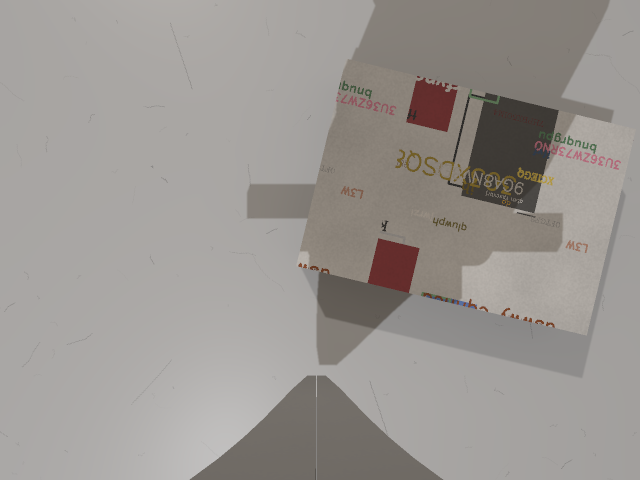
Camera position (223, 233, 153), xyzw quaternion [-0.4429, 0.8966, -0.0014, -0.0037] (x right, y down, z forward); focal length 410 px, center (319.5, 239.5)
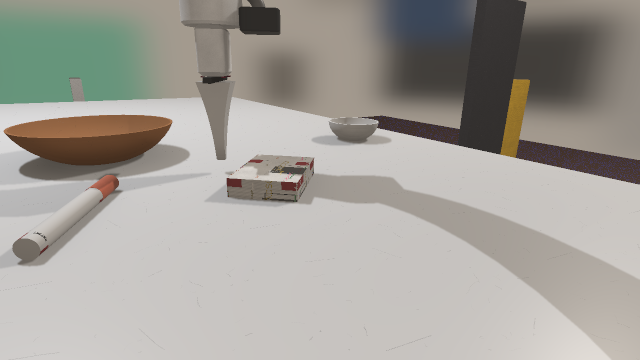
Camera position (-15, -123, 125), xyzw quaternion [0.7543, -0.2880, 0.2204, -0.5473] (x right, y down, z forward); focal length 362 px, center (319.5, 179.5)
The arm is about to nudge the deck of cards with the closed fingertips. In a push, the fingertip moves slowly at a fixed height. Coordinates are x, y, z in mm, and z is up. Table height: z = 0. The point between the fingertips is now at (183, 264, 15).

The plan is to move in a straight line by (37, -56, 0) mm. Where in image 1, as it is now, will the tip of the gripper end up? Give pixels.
(379, 201)

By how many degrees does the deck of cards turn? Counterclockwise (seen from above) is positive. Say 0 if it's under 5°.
-23

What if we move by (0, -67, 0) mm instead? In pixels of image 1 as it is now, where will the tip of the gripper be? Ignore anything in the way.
(474, 268)

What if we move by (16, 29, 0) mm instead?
(217, 404)

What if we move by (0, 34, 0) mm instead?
(237, 450)

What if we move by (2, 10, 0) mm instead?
(290, 402)
